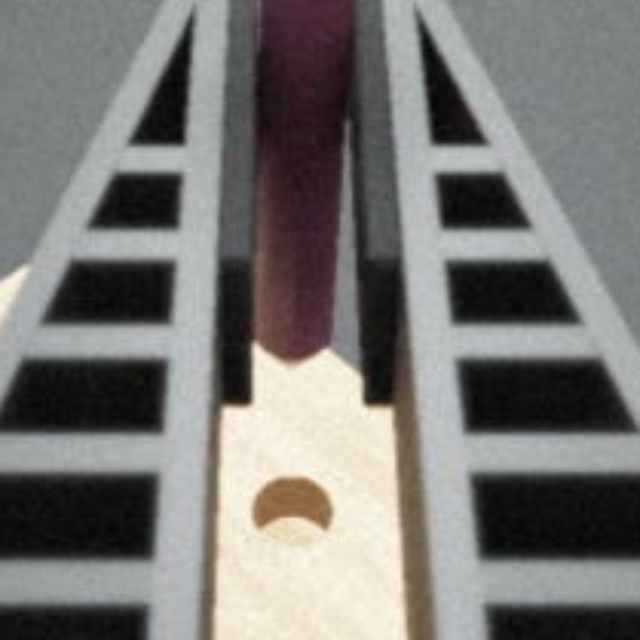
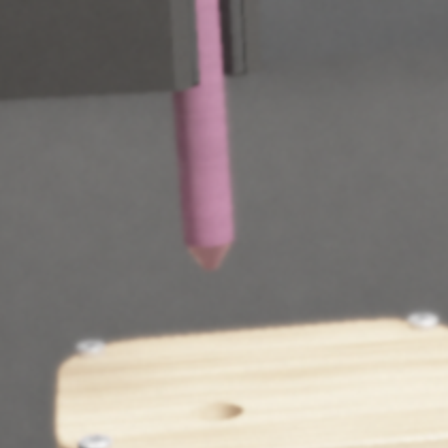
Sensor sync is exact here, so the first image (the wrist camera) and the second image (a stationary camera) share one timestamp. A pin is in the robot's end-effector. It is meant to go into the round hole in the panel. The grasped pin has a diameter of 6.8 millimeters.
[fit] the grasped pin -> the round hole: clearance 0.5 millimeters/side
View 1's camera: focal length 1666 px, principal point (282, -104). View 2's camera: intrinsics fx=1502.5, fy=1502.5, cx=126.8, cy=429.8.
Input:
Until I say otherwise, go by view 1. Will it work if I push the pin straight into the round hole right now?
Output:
Yes. It's lined up and straight, so slide it straight in.
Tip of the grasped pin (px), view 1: (291, 361)
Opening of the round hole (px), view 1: (292, 510)
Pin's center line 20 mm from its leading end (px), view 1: (298, 194)
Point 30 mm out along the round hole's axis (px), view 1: (293, 291)
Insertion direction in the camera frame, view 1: [0.00, 0.82, 0.57]
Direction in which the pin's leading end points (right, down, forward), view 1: [-0.03, 0.82, 0.57]
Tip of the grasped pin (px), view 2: (210, 268)
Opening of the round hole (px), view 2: (217, 411)
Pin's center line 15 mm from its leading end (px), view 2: (202, 161)
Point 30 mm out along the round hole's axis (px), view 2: (206, 205)
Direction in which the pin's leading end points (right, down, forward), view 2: [0.09, 0.92, 0.38]
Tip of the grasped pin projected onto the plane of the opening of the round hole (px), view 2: (218, 411)
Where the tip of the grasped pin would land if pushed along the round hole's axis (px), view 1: (290, 510)
